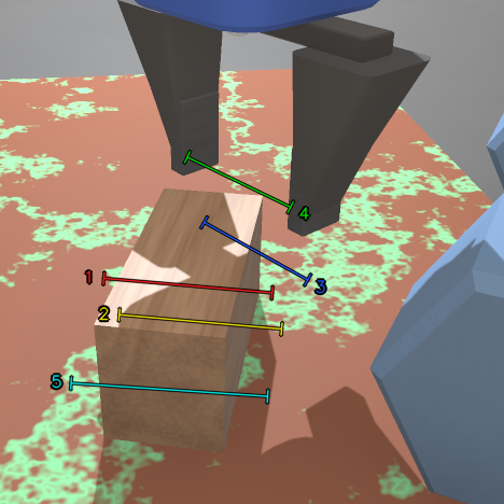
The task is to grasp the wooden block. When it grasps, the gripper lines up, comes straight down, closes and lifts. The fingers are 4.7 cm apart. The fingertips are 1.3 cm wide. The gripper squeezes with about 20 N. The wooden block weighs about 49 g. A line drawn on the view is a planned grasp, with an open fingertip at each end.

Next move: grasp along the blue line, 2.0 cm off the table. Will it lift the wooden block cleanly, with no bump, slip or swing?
No
